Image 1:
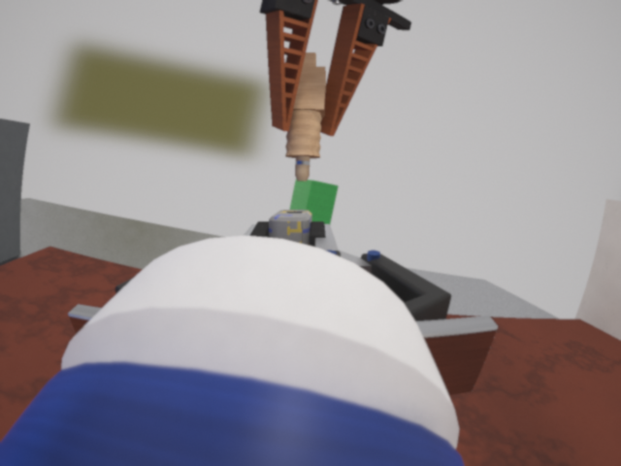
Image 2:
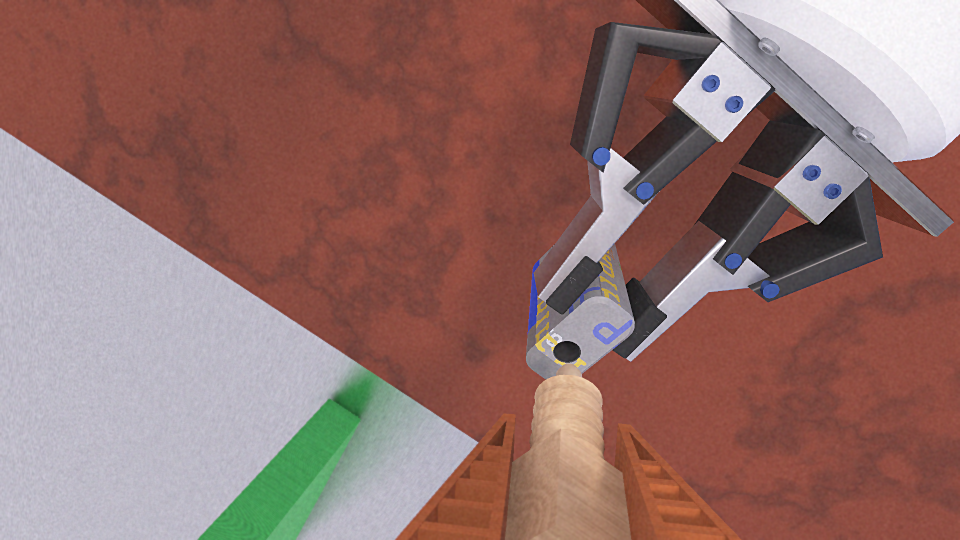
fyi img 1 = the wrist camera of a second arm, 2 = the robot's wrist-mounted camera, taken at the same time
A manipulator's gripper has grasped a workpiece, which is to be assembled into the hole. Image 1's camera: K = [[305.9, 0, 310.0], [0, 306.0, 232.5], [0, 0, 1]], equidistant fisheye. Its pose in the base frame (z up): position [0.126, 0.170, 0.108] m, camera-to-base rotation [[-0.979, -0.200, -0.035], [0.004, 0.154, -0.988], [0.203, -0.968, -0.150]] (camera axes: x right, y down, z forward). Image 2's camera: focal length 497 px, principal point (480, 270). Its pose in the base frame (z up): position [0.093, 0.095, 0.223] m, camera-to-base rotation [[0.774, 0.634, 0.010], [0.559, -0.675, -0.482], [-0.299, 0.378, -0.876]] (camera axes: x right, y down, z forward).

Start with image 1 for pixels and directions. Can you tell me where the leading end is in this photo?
(301, 180)
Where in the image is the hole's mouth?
(294, 212)
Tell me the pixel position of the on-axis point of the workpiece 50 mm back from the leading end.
(305, 79)
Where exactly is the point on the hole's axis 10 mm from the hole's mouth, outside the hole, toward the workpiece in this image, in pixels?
(294, 191)
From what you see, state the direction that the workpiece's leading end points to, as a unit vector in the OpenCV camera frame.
[-0.03, 0.99, 0.13]
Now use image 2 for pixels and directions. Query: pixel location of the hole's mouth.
(567, 352)
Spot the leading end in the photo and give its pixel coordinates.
(569, 369)
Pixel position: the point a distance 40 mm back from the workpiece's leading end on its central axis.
(564, 503)
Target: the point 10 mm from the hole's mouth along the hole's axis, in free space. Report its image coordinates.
(567, 374)
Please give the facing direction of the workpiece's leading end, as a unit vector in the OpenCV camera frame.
[0.18, -0.50, 0.85]
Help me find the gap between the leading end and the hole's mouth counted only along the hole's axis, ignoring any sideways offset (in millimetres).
15 mm
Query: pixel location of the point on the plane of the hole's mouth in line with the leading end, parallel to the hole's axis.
(567, 335)
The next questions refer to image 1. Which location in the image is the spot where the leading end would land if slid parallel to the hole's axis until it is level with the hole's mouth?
(301, 213)
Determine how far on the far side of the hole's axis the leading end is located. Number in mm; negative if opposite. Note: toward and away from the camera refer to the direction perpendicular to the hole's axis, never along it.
-5
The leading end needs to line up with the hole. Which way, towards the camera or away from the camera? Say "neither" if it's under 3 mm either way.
Away
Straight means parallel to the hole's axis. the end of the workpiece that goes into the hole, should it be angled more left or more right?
right
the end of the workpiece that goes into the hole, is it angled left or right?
left
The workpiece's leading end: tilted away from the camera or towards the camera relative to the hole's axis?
Towards
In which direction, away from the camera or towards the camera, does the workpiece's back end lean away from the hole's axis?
Away
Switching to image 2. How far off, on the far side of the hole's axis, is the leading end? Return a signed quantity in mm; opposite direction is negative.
-6
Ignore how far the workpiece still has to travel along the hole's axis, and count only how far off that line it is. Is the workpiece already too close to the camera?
Yes
